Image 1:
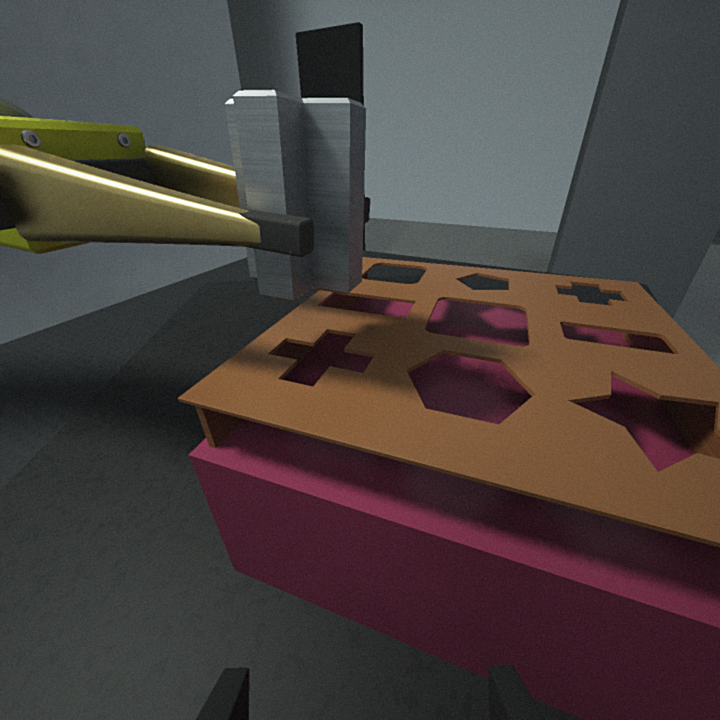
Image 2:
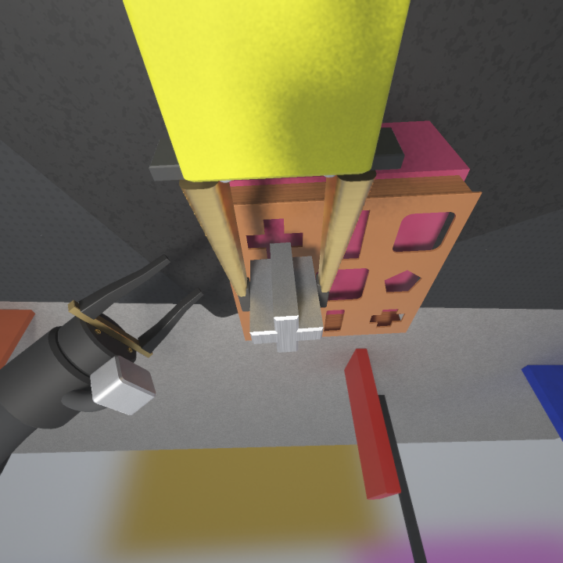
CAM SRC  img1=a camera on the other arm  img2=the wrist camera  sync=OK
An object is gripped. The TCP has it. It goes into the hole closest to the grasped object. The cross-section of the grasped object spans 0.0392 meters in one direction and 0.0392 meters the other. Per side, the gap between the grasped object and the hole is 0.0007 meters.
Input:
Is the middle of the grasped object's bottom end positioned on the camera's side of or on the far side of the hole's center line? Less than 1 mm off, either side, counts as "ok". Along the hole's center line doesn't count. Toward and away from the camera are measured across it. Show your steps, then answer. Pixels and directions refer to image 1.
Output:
Image 1: leading end at x=306, y=282, hole at x=321, y=353
Image 2: leading end at x=281, y=263, hole at x=275, y=241
Let g be the gap along the axis, d the offset away from image 1's camera, and s the offset to the right in image 1
s ≈ -3.1 mm
In image 1 it looks 26.7 mm out along the axis: 0.86 g + 0.52 d + 0.01 s = 26.7
In image 2 it looks 3.6 mm across the axis (right is positive): 0.85 d + 0.52 s = 3.6
Solving: g = 27.4 mm, d = 6.1 mm
Final answer: far side
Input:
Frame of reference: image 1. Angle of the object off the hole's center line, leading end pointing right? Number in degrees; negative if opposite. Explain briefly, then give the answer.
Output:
Leading end at x=306, y=282
50 mm back along its center line: x=296, y=118
If it were straight, that would be at x=289, y=118
The difference has a component of 7.1 px right
At about 3.47 px/mm, that's 7.1 / 3.47 = 2.0 mm
Its tail end leans asin(2.0 / 50) = 2° that way, so its leading end points left
Final answer: -2
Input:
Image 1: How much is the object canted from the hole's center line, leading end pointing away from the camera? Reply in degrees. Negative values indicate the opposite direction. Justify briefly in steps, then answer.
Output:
If it were straight, the object would be seen about 71° from end-on
It's seen about 71° from end-on
Its tail end leans 71 - 71 = 0°
Final answer: 0
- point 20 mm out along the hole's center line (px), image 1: x=317, y=307
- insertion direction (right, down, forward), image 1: [0.01, 0.86, 0.51]
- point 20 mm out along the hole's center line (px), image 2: x=275, y=261
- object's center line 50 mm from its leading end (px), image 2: x=286, y=330
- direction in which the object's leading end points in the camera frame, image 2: [-0.06, -0.78, 0.62]
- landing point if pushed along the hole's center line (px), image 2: x=279, y=235
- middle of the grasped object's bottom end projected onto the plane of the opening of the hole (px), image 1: x=312, y=347
